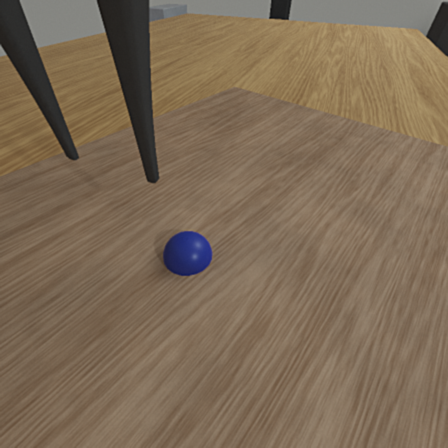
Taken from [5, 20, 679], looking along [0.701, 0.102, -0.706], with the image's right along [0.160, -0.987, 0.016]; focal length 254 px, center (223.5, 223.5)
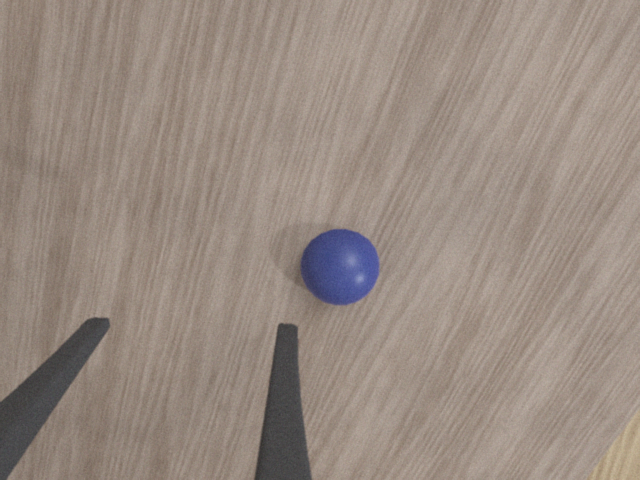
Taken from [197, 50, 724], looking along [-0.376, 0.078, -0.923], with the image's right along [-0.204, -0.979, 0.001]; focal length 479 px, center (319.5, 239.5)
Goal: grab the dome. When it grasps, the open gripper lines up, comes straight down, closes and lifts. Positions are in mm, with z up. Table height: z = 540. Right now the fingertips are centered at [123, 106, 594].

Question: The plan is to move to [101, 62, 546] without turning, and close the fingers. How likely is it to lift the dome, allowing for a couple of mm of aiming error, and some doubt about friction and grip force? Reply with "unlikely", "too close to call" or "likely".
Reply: too close to call

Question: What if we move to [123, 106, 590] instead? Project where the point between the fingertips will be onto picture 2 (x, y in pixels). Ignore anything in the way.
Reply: [197, 318]

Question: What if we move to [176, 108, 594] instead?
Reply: [129, 166]
